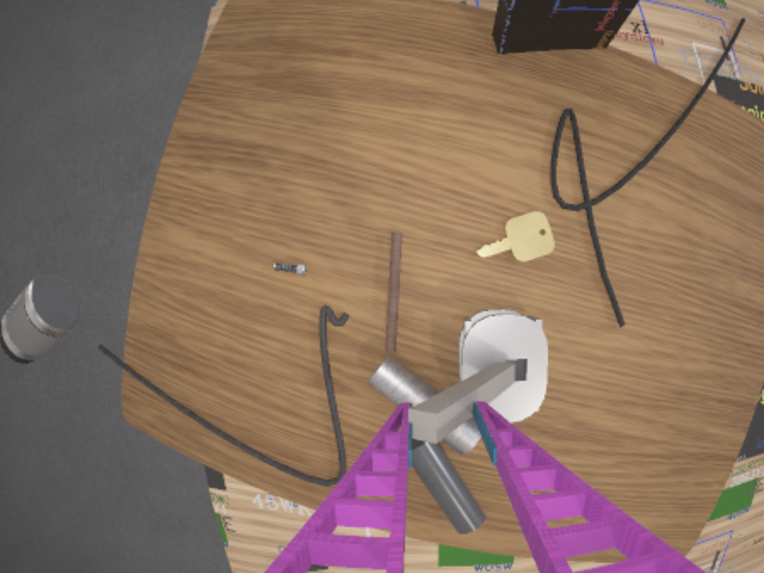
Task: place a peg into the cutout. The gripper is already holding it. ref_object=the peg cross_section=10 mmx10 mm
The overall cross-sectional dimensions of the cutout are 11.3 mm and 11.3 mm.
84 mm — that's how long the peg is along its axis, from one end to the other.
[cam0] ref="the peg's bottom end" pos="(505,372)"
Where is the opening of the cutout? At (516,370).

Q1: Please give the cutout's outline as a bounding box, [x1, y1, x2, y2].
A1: [504, 359, 527, 381]

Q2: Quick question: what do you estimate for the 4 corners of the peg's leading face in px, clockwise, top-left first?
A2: (496,362), (515,363), (514,383), (495,381)

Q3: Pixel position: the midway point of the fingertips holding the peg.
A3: (442,408)

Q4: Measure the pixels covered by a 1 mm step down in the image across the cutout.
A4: 1.9

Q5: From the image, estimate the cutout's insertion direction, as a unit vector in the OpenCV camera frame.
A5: [0.06, 0.00, 1.00]

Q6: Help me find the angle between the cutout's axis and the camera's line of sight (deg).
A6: 17°

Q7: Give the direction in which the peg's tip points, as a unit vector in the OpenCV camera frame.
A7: [0.50, 0.02, 0.86]

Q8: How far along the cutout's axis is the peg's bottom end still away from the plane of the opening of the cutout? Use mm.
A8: Unclear at this size: about 0 to 8 mm. A closer look would help.

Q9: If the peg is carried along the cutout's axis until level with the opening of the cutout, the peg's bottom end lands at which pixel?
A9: (504,370)

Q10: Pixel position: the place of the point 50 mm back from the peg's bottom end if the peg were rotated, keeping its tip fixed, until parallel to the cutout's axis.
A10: (525,403)

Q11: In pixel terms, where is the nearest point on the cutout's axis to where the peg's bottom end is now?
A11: (517,372)

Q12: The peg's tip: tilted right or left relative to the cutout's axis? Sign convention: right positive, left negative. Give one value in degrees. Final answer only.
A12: 27

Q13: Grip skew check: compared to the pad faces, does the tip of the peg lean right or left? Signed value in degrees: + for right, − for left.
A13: 30

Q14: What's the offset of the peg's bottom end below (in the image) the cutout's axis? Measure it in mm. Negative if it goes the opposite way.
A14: 0.1
